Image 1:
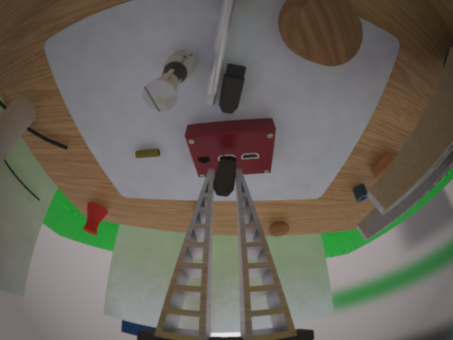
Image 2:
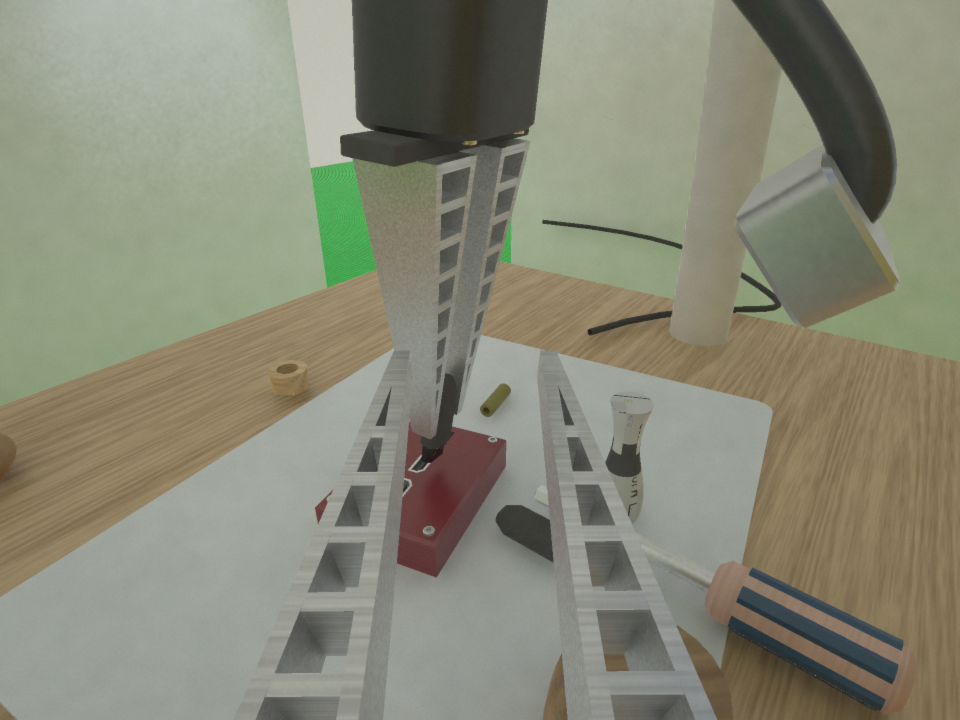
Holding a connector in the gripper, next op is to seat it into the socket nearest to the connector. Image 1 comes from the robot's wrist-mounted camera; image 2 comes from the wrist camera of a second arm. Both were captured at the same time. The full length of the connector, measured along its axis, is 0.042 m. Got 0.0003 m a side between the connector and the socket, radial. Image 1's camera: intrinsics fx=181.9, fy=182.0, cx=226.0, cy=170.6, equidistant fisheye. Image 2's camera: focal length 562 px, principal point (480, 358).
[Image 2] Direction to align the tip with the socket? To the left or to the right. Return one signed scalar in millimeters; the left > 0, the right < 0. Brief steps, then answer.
Tip at (433, 456), socket at (423, 461)
Gap along the axis ≈ 6.9 mm
Pushed straight in, it lands at (433, 468)
Its miss has a component of 10.1 px to the right
Scale that way ≈ 2.09 px/mm
Offset = 10.1 / 2.09 = 4.8 mm
Answer: 4.8
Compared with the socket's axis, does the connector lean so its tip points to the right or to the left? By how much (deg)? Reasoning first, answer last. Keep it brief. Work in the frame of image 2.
Tip at (433, 456)
20 mm back along its center line: (438, 420)
If it were straight, that would be at (431, 421)
The difference has a component of 7.1 px to the right
At about 2.21 px/mm, that's 7.1 / 2.21 = 3.2 mm
Its rear end leans asin(3.2 / 20) = 9° that way, so its tip points to the left
Answer: 9 degrees left
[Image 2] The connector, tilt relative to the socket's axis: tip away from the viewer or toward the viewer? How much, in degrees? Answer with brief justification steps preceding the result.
If it were straight, the connector would be seen about 53° from end-on
It's seen about 55° from end-on
Its rear end leans 55 - 53 = 2° away from the viewer, so its tip points toward the viewer
Answer: 2 degrees toward
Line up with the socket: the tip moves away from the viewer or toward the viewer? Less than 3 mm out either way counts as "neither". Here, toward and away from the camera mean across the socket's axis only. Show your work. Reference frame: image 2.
Image 2: tip at (433, 456), socket at (423, 461)
Image 1: tip at (228, 157), socket at (226, 157)
Let g be the gap along the axis, d the offset away from image 2's camera, and s the offset to the right in image 2
s ≈ 4.8 mm
In image 2 it looks 2.1 mm out along the axis: 0.79 g + 0.61 d - 0.01 s = 2.1
In image 1 it looks 1.6 mm across the axis (right is positive): -0.81 d - 0.58 s = 1.6
Solving: g = 6.9 mm, d = -5.4 mm
Answer: Away
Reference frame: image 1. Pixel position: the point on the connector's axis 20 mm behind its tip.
(225, 173)
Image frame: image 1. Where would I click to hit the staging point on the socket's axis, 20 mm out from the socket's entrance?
(226, 173)
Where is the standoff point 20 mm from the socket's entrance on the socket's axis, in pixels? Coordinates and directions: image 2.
(420, 427)
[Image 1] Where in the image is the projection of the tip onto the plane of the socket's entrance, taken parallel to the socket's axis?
(228, 152)
